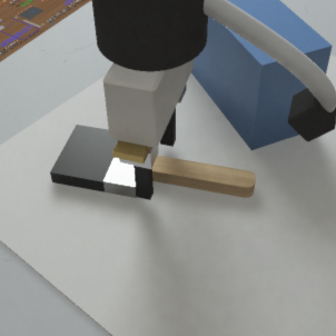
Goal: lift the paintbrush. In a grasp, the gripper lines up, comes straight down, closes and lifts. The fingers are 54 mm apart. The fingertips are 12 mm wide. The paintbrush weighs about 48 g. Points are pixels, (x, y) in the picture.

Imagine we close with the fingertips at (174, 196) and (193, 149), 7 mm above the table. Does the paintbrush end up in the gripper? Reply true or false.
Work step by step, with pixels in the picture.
Way in: clear.
The fingers overlap it by 5 mm from their tips.
Width at the pads: 18 mm
Once gripped, the pads press on it head-on.
Weight: about 48 g
Center of mass: (135, 164), 41 mm horizontally from the middle of where it's gripped
The pads can hold that.
Answer: true
